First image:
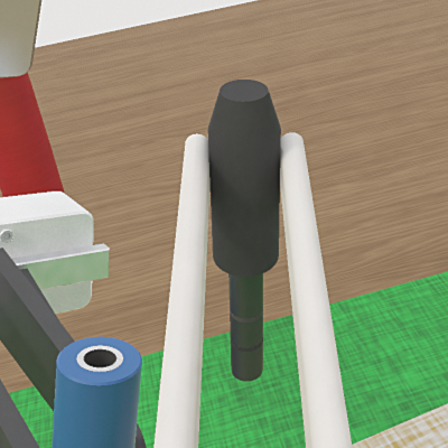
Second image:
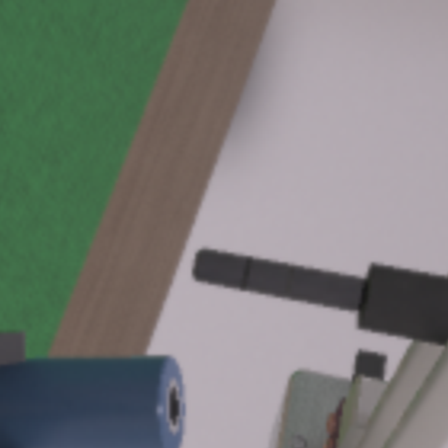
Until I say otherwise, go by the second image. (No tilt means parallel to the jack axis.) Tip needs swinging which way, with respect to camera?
Away from the camera.

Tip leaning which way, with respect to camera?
Toward the camera.

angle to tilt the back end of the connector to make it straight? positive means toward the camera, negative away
+9°

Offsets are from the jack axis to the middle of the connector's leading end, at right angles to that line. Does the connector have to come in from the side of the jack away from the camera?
Yes

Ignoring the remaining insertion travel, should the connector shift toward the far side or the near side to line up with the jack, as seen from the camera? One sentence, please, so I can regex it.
It should shift toward the near side.

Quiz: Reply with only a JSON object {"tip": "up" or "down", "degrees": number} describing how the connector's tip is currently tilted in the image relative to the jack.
{"tip": "up", "degrees": 13}

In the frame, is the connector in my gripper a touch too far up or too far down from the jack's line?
up

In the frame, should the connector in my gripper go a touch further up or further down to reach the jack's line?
down
